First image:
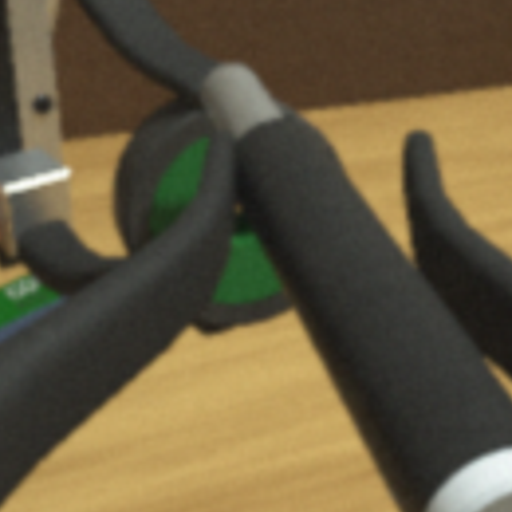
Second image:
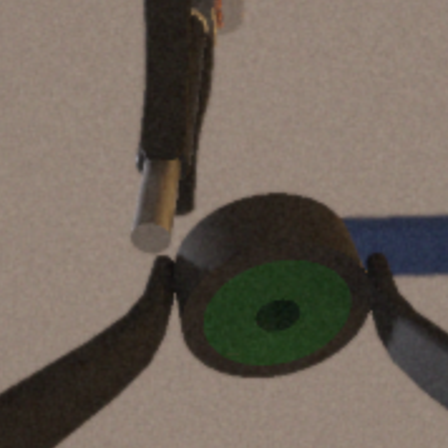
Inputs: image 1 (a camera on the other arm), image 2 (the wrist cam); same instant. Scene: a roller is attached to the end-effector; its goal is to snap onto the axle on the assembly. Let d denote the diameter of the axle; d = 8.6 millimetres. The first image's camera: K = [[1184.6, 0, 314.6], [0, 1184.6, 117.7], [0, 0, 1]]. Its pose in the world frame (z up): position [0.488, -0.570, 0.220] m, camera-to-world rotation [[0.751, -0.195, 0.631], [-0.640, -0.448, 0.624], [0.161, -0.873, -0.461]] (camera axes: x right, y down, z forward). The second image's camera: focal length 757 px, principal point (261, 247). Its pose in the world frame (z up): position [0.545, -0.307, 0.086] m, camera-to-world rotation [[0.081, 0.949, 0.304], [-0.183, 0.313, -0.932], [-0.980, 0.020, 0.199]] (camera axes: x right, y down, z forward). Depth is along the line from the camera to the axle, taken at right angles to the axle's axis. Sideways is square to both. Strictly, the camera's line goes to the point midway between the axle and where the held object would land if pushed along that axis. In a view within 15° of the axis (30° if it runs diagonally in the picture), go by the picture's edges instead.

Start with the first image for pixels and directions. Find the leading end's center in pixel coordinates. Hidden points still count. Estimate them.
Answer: (241, 217)
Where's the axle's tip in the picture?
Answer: (230, 92)
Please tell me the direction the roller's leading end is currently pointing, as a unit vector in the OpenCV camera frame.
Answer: [0.28, 0.19, -0.94]
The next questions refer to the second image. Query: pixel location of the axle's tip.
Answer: (150, 238)
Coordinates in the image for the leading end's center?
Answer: (263, 262)
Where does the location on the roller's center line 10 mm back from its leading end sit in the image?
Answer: (272, 296)
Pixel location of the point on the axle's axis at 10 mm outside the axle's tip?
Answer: (145, 271)
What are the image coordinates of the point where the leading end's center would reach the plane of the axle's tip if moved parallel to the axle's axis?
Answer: (262, 245)
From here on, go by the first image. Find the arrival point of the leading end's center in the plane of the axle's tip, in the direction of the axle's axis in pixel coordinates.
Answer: (249, 232)
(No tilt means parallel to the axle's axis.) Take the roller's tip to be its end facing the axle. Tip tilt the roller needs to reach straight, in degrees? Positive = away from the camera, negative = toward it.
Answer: +10°
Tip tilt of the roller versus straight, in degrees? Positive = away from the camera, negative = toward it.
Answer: -10°
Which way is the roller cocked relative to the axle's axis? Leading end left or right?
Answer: right
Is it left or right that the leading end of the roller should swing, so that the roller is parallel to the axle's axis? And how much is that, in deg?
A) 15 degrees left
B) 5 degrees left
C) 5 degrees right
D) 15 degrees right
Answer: B
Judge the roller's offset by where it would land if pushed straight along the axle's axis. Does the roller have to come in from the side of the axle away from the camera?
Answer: Yes
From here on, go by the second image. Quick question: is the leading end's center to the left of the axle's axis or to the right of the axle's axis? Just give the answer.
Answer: right
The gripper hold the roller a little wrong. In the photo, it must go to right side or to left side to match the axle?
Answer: Left side
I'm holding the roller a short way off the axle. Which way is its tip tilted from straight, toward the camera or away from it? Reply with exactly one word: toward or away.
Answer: away
